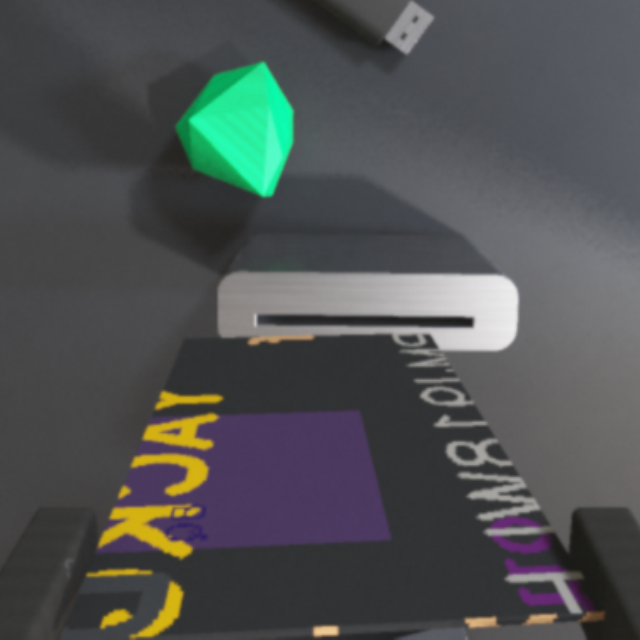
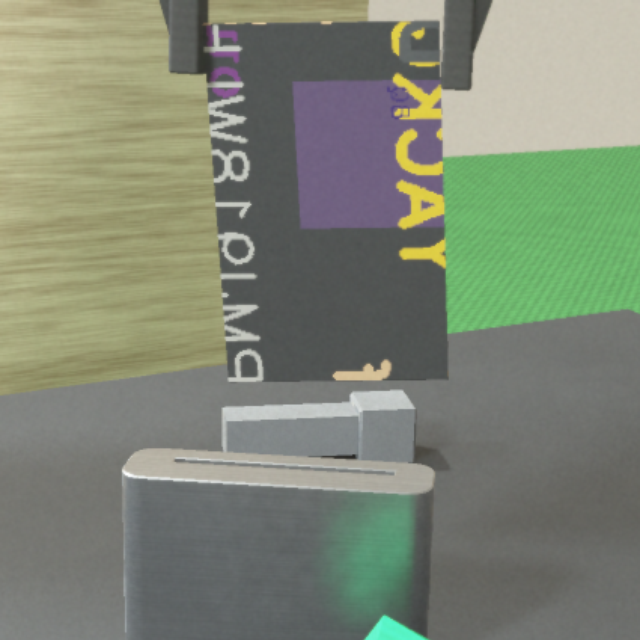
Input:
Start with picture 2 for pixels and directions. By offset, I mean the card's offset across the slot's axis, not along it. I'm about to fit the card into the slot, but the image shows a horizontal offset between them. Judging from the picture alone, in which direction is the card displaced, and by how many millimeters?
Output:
Right, 12.9 mm.

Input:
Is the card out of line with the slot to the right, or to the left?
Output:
right

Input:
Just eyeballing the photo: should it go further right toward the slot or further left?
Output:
It should go further left.

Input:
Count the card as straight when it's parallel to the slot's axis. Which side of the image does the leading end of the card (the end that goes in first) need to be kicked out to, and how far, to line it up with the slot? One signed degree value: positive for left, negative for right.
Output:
4°

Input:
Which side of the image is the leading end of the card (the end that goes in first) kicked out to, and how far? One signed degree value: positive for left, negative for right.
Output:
-4°

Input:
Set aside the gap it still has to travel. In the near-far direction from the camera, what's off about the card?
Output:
It's too near the camera.

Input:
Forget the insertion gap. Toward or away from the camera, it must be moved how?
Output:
Away from the camera
